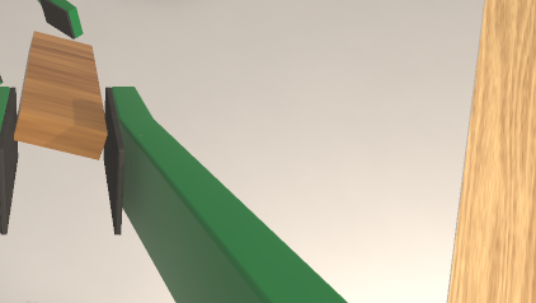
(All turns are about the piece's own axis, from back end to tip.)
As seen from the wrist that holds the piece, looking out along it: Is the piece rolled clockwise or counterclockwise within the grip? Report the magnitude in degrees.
Clockwise, 15°

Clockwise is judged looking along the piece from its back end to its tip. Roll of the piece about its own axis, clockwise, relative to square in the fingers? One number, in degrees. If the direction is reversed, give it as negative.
15

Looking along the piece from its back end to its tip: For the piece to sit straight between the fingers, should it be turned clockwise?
No

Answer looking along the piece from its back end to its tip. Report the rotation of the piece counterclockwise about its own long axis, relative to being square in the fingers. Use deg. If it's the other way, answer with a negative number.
-15
